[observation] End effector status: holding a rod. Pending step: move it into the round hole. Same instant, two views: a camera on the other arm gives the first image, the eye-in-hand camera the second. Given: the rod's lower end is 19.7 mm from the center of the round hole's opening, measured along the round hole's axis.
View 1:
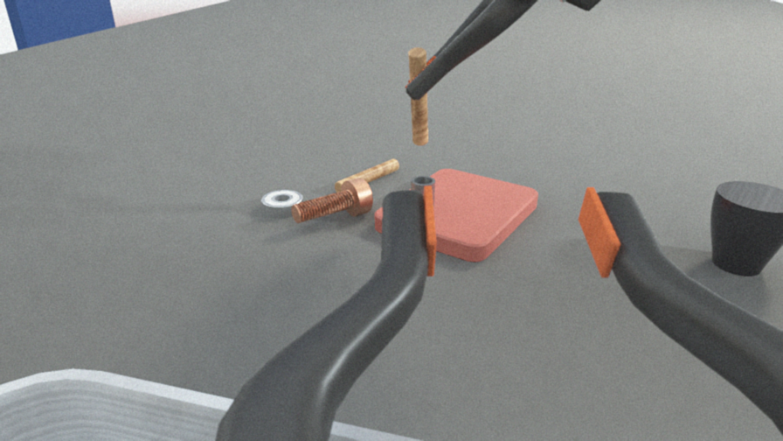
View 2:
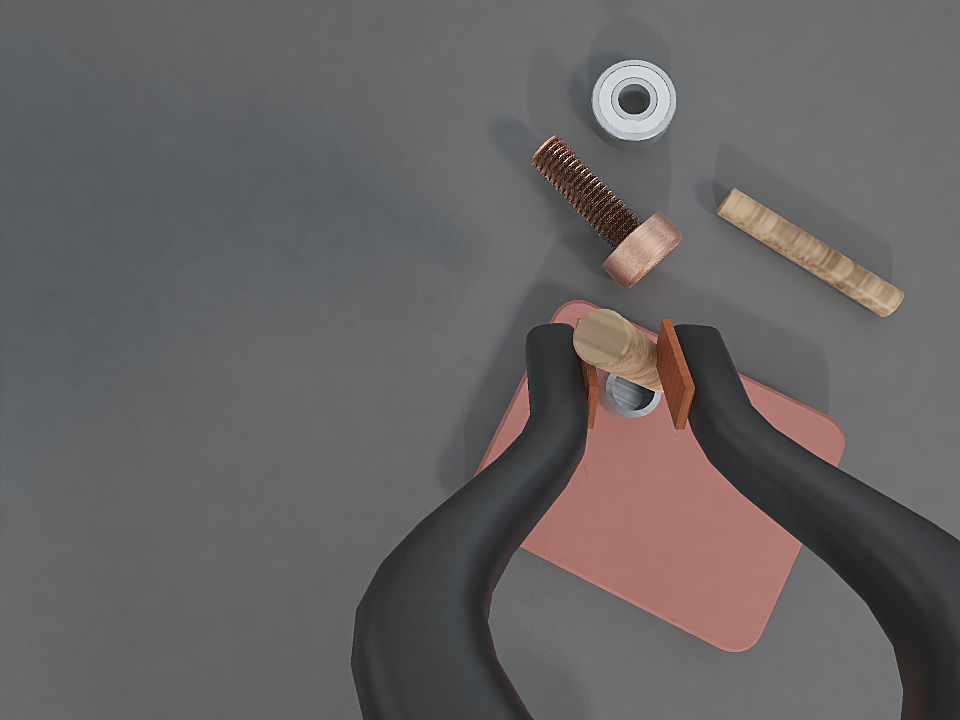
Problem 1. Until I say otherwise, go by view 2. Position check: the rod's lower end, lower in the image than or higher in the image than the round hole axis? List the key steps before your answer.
Tip at (661, 373), round hole at (633, 389)
Gap along the axis ≈ 19.7 mm
Pushed straight in, it lands at (641, 380)
Its miss has a component of 9.3 px up in the image
Scale that way ≈ 4.55 px/mm
Offset = 9.3 / 4.55 = 2.0 mm
Final answer: Higher

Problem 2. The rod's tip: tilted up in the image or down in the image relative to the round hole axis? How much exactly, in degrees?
Down, 1°

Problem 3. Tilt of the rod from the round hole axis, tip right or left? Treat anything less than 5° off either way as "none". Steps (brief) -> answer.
Tip at (661, 373)
30 mm back along its center line: (629, 354)
If it were straight, that would be at (706, 357)
The difference has a component of 73.5 px left
At about 6.71 px/mm, that's 73.5 / 6.71 = 11.0 mm
Its rear end leans asin(11.0 / 30) = 22° that way, so its tip points right
Final answer: Right
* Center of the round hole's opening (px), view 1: (423, 180)
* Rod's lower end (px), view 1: (420, 141)
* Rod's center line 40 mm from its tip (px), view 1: (417, 69)
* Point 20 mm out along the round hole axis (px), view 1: (424, 141)
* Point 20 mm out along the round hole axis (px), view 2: (652, 383)
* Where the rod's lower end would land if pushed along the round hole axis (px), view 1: (419, 178)

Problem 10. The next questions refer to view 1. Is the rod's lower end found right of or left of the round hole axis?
Left

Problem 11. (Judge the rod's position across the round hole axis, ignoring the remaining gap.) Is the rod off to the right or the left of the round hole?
It's off to the left.
